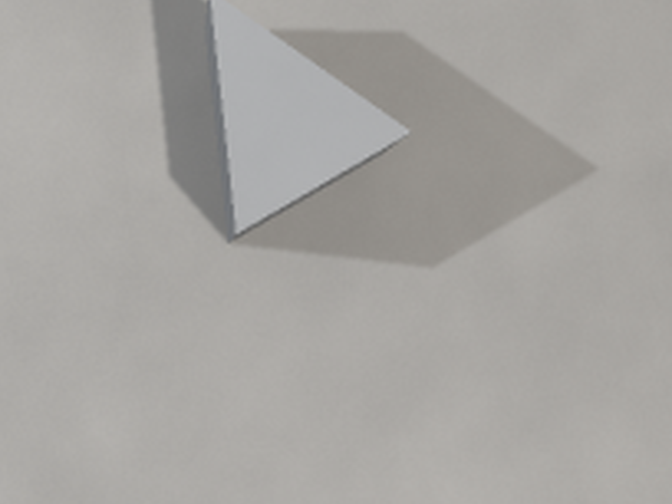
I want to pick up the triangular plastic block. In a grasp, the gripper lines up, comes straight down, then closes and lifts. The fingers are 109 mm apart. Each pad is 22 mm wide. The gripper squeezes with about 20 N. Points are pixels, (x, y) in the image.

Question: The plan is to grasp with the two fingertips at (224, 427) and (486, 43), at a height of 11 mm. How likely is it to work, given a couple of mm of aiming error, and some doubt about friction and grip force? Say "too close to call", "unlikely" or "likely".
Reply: too close to call
